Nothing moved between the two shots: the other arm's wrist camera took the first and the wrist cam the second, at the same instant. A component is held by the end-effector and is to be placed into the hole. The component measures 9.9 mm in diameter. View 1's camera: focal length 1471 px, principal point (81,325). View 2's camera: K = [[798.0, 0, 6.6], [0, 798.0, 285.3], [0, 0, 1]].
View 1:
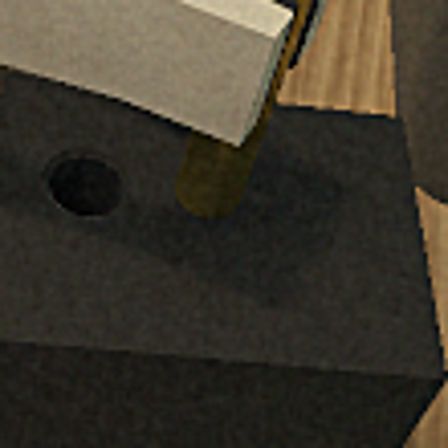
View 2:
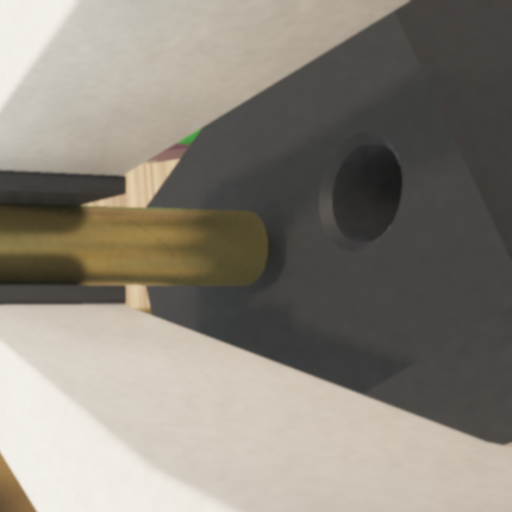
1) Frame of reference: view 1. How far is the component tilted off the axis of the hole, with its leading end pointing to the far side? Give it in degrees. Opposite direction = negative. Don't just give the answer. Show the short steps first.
If it were straight, the component would be seen about 42° from end-on
It's seen about 45° from end-on
Its tail end leans 45 - 42 = 3° to the far side, so its leading end points to the near side
Answer: -3

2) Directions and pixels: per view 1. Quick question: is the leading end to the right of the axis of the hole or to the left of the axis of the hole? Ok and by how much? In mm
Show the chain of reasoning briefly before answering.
Leading end at (205,199), hole at (87,182)
Gap along the axis ≈ 2.4 mm
Pushed straight in, it lands at (201,209)
Its miss has a component of 117.0 px right
Scale that way ≈ 6.69 px/mm
Offset = 117.0 / 6.69 = 17.5 mm
Answer: right, 17.5 mm

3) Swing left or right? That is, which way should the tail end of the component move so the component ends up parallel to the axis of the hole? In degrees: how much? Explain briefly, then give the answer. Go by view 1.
Leading end at (205,199)
10 mm back along its center line: (220,152)
If it were straight, that would be at (221,155)
The difference has a component of 1.0 px left
At about 7.0 px/mm, that's 1.0 / 7.0 = 0.1 mm
Its tail end leans asin(0.1 / 10) = 1° that way, so its leading end points right
Answer: right, 1°
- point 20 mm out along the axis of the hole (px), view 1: (111,89)
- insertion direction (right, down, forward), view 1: [-0.16, 0.56, 0.81]
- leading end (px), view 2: (253,248)
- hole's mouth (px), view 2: (357,192)
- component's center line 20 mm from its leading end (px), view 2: (116,246)
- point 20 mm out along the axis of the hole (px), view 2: (200,178)
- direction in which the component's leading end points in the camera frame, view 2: [0.95, 0.00, 0.30]
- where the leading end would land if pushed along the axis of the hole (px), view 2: (269,249)
